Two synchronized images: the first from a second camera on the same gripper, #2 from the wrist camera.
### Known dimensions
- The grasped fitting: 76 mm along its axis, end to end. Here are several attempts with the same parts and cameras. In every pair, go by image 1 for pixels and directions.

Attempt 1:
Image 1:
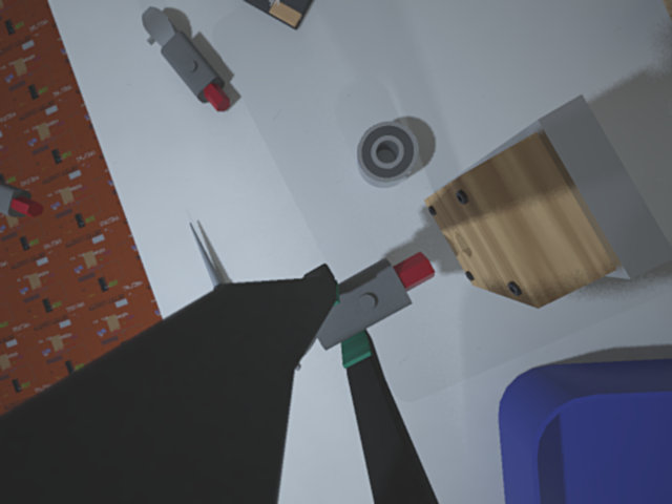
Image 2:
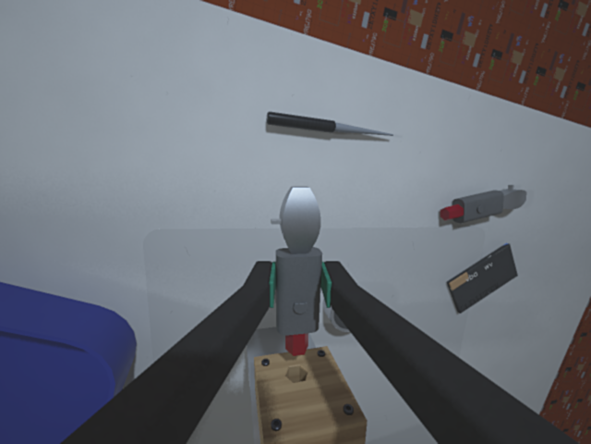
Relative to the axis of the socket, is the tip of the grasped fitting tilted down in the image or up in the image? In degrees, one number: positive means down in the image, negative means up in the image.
-0.6
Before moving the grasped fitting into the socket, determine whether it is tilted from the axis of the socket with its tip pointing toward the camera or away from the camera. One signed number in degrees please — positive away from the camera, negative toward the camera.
2.5
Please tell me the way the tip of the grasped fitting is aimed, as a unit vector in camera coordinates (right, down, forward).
[0.87, -0.50, -0.07]

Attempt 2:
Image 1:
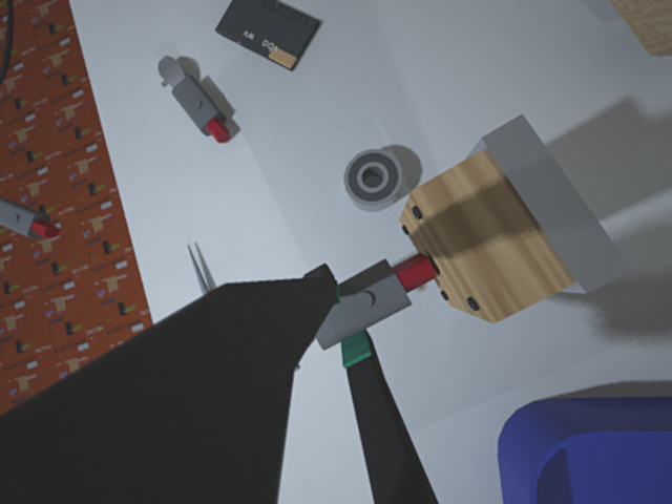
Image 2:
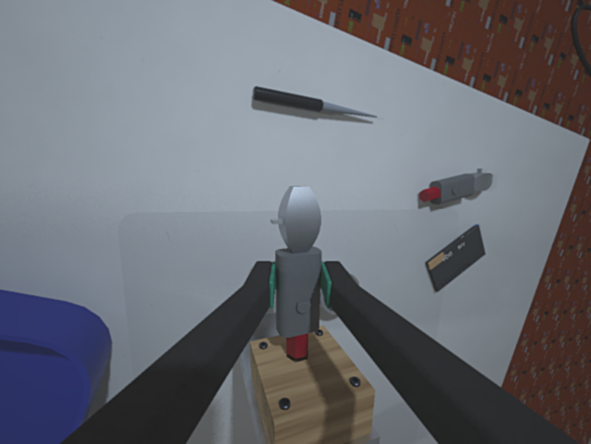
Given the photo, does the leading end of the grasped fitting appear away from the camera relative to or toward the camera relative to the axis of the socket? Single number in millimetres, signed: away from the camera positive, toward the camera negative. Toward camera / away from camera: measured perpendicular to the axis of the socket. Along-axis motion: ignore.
-0.1
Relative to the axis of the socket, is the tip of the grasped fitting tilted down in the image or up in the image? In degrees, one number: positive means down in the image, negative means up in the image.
0.1
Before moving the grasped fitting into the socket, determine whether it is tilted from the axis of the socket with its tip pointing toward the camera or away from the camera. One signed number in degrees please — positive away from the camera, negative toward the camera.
0.0
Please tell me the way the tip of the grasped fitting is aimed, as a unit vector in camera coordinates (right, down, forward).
[0.86, -0.49, -0.12]

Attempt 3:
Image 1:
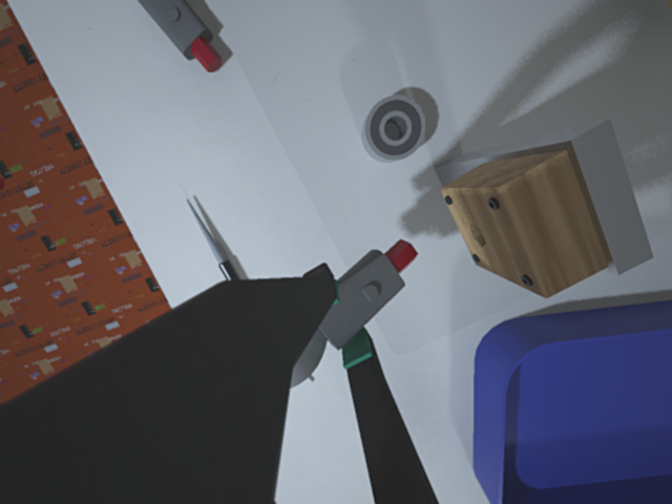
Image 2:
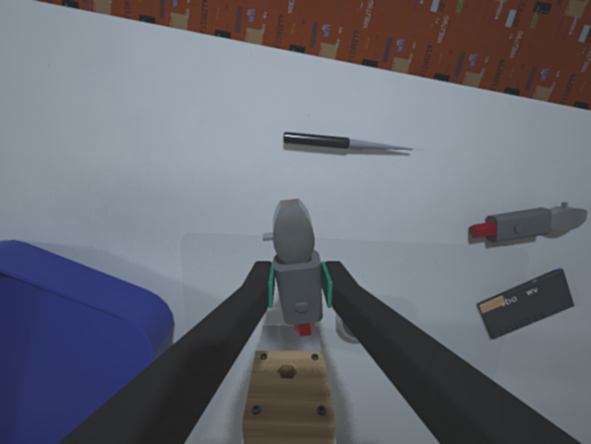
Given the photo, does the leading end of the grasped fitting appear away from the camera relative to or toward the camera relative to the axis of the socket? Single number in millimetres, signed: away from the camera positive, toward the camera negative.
-3.1
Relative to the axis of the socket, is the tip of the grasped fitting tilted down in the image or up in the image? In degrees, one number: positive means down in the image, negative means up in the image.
-13.1
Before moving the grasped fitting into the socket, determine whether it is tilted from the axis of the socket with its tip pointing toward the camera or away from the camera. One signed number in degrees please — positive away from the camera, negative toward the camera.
18.4
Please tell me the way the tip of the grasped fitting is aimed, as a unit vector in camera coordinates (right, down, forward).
[0.74, -0.63, 0.25]
